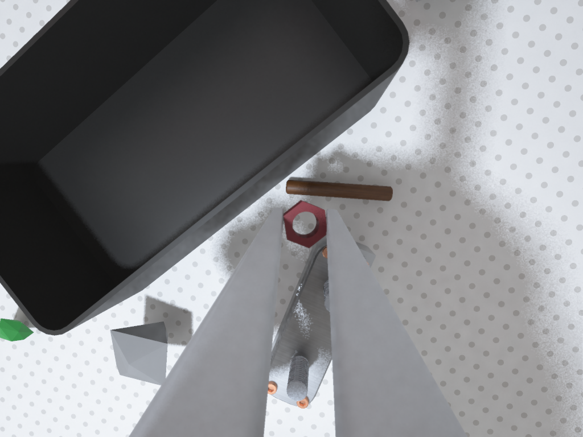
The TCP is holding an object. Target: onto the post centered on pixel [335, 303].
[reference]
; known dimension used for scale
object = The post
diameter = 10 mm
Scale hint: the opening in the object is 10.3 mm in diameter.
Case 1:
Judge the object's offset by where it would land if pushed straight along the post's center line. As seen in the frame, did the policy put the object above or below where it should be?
Above
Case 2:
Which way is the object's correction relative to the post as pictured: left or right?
Right
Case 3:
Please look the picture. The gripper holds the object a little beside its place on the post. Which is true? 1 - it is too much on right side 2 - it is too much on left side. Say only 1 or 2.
2
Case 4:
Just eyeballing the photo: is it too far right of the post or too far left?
It's too far left.
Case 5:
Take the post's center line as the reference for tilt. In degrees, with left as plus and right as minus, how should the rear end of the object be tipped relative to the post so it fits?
+8°
